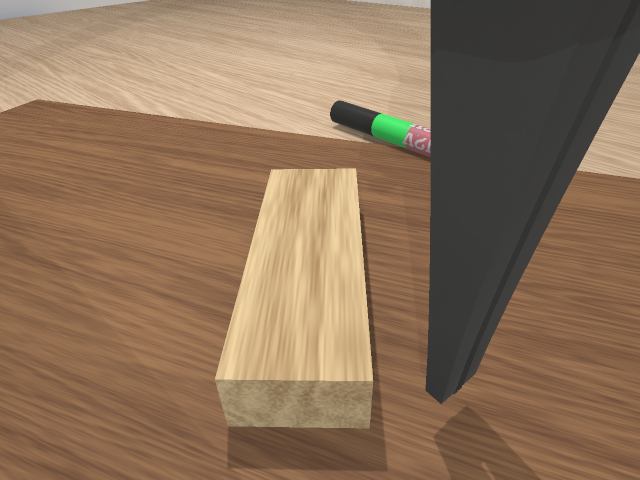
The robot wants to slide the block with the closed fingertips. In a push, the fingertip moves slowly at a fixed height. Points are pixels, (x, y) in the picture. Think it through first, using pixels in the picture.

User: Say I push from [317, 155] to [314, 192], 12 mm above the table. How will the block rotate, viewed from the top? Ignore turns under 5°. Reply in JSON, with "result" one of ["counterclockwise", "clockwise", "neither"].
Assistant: Center of mass: [307, 265]
The line of the push goes through the center of mass.
That leaves almost no lever to turn it.
Answer: {"result": "neither"}
